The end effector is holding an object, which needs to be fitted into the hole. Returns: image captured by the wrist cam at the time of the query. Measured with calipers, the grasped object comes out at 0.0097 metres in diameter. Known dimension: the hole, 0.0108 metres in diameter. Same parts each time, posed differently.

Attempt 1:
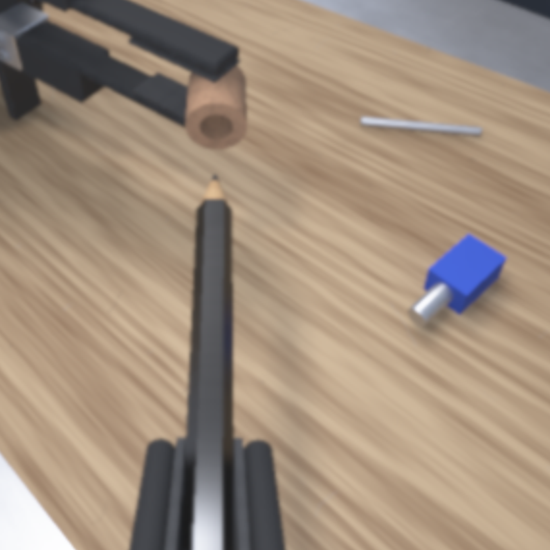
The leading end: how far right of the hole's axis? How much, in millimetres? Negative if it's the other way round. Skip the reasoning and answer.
-0.1
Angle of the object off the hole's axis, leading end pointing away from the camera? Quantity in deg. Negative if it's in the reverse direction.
0
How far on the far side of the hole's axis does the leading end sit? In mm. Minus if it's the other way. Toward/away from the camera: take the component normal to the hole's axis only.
-7.8
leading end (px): x=215, y=175
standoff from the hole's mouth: 29.6 mm

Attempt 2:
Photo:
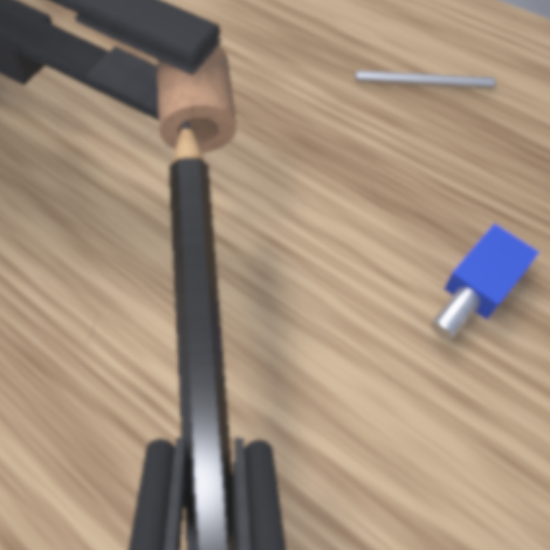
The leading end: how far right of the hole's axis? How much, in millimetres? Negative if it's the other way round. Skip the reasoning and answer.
-3.0
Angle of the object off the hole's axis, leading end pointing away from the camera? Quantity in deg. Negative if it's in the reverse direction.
-7
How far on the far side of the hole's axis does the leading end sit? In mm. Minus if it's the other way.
-6.5
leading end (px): x=185, y=121
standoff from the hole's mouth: 1.9 mm

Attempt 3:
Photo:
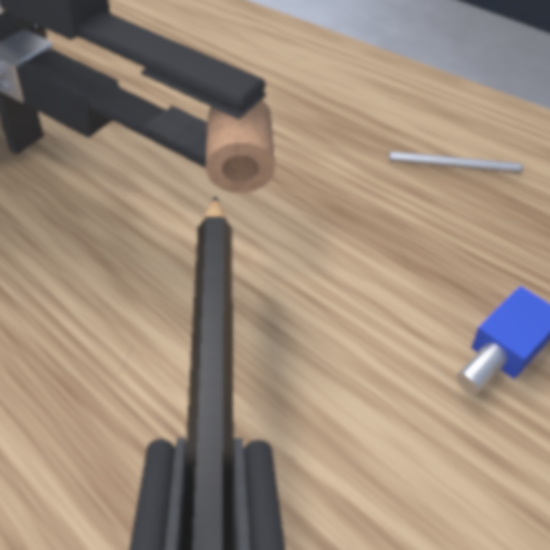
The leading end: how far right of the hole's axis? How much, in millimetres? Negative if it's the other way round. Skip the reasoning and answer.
-7.3
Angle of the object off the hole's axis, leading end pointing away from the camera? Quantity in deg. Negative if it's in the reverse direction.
+4
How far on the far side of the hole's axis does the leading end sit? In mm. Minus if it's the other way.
+7.1
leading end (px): x=215, y=197
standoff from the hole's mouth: 4.6 mm

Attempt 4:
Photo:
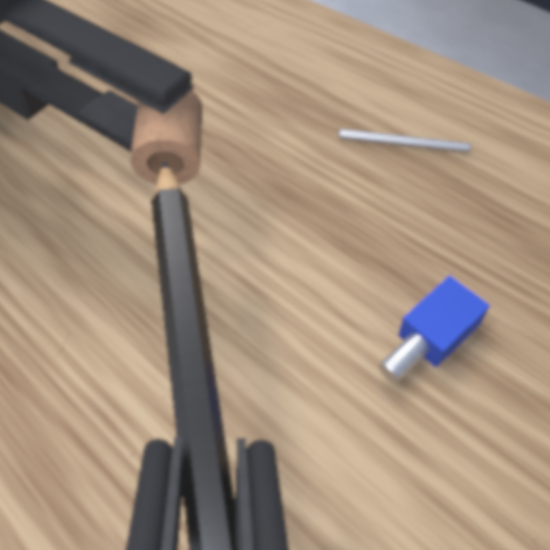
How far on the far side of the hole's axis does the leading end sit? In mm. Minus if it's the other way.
-7.0
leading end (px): x=164, y=162
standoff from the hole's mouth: 5.6 mm

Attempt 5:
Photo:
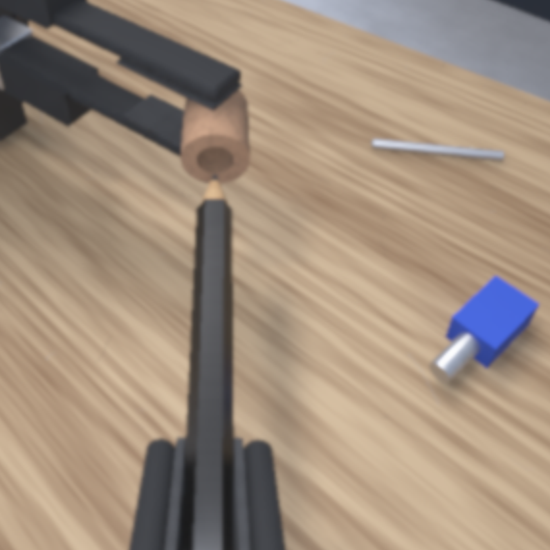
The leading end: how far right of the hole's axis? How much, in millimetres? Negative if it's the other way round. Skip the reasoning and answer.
0.0
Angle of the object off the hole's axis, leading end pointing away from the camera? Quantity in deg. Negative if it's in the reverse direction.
0
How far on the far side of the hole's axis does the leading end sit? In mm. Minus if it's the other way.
0.0
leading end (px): x=215, y=175
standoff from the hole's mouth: 6.2 mm

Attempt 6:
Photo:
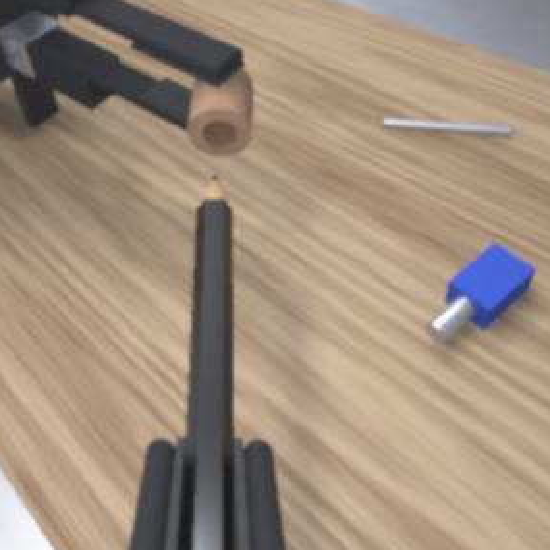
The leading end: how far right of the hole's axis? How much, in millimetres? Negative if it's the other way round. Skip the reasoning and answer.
-0.4
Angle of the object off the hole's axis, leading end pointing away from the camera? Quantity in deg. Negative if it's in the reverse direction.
0
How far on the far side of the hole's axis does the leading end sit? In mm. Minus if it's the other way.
-3.9
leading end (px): x=215, y=175
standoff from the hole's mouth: 21.9 mm
